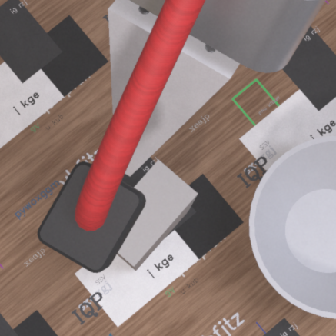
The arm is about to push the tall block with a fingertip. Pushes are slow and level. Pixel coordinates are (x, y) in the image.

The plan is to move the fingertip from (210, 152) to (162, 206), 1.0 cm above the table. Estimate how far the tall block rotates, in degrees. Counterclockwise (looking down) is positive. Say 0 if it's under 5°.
0
